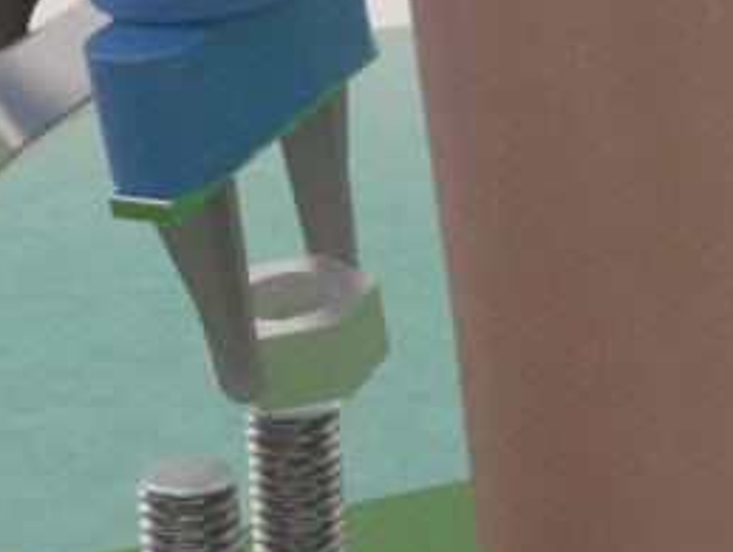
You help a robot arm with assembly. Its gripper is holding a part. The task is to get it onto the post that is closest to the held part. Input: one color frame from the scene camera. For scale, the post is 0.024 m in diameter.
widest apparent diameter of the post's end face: 88 px
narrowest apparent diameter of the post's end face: 28 px
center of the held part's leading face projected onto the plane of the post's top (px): [302, 401]
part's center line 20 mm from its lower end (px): [287, 296]
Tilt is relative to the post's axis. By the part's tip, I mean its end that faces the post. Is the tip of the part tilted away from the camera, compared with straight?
Yes
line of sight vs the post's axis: 72 degrees
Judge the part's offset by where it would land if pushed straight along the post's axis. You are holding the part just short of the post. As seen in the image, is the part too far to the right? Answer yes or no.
Yes
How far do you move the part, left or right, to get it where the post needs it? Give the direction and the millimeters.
2.6 mm left
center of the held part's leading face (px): [301, 367]
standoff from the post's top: 8.7 mm
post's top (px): [292, 399]
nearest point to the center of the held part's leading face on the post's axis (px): [290, 366]
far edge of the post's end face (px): [291, 385]
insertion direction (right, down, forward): [0.07, 0.98, 0.19]
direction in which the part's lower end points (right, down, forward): [0.22, 0.91, 0.35]
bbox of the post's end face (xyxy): [248, 385, 336, 413]
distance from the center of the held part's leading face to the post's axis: 3.1 mm
